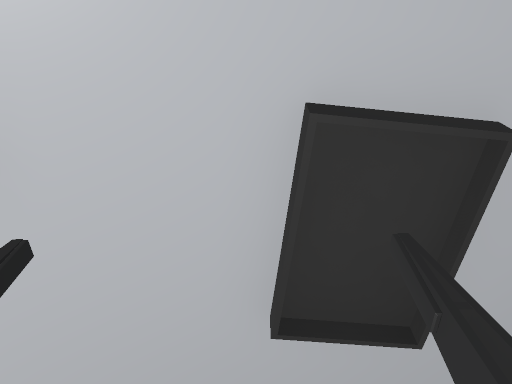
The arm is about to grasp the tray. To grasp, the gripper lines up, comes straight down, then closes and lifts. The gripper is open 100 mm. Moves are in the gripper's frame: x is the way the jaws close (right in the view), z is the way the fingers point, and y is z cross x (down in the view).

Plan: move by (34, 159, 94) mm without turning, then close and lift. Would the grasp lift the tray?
No.

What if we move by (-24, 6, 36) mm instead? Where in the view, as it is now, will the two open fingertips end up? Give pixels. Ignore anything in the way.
(22, 203) and (292, 198)

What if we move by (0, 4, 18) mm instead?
(63, 222) and (371, 217)

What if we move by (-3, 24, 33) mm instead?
(85, 246) and (345, 242)
